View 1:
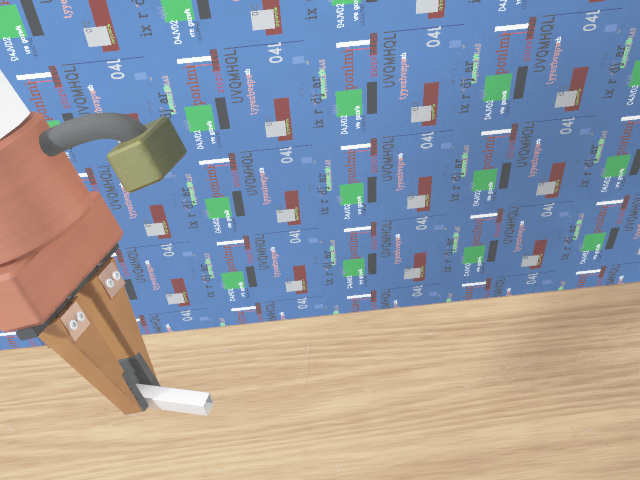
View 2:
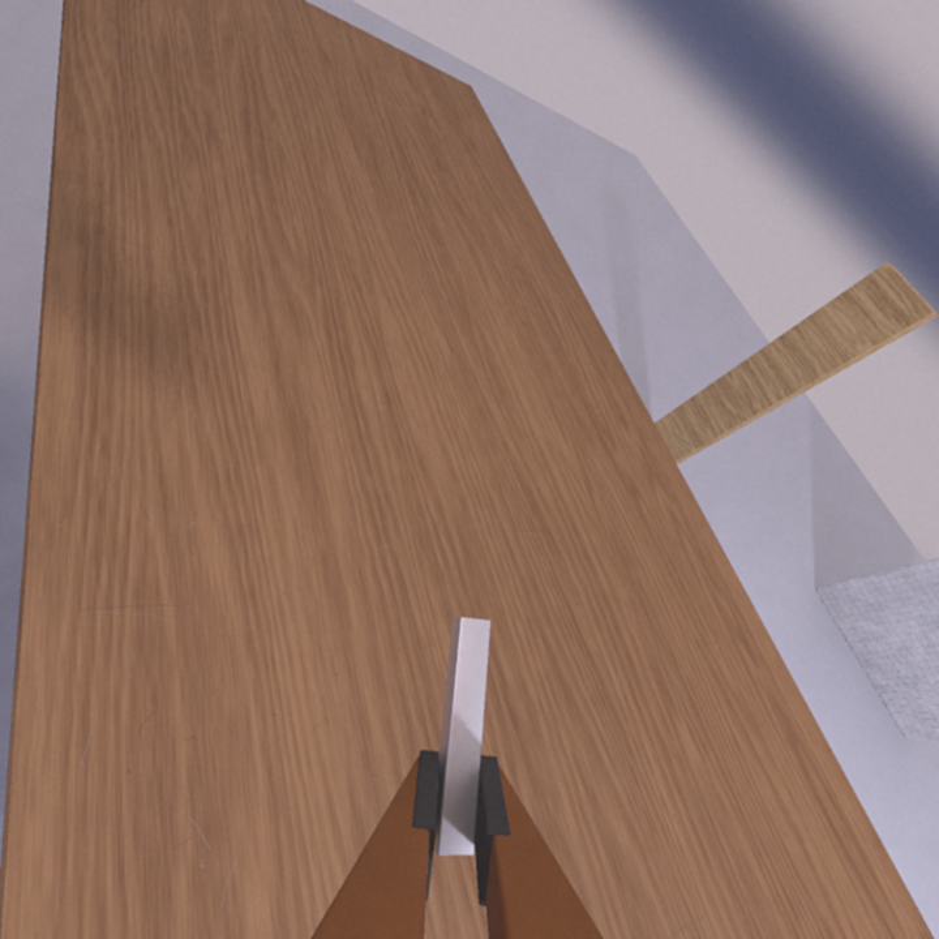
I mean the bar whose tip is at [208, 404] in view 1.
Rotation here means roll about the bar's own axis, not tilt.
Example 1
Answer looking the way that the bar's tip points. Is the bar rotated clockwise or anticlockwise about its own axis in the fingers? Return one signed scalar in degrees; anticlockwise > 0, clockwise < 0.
-12
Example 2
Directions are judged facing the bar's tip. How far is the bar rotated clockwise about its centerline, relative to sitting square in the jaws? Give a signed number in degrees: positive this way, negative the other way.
-12
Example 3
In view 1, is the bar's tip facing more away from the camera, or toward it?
Toward
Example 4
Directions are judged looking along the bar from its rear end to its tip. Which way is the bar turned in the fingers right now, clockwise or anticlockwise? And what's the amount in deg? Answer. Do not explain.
12° clockwise
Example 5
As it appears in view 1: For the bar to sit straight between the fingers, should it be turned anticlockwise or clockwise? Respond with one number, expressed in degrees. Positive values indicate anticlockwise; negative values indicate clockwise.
-12
